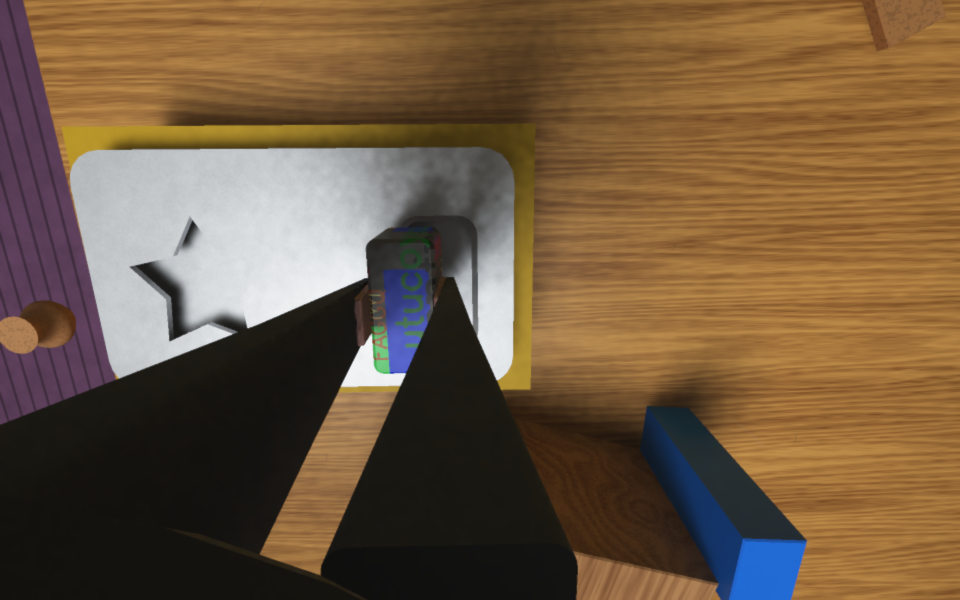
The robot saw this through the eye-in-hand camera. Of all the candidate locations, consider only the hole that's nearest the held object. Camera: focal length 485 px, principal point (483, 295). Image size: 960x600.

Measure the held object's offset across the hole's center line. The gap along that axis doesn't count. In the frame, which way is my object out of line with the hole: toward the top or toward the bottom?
top
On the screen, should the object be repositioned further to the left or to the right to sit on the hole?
It should be repositioned further to the right.
